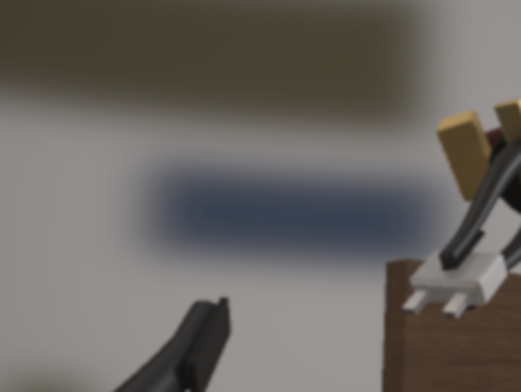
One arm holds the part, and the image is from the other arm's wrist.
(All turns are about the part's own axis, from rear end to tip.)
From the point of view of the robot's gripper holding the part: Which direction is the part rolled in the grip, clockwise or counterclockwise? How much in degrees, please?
Counterclockwise, 7°
